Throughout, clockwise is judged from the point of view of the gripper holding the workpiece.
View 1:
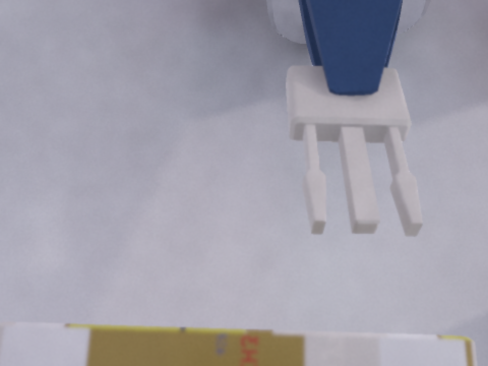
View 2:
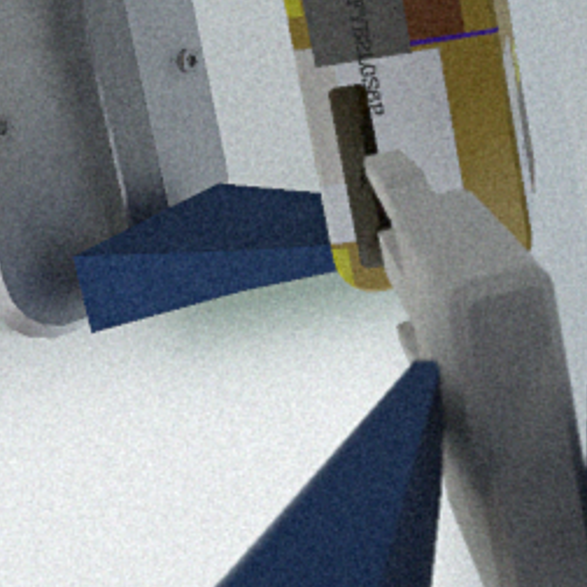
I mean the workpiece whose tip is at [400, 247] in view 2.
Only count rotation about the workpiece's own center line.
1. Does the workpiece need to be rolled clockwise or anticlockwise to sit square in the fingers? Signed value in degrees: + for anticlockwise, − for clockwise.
-11

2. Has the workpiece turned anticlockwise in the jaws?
yes
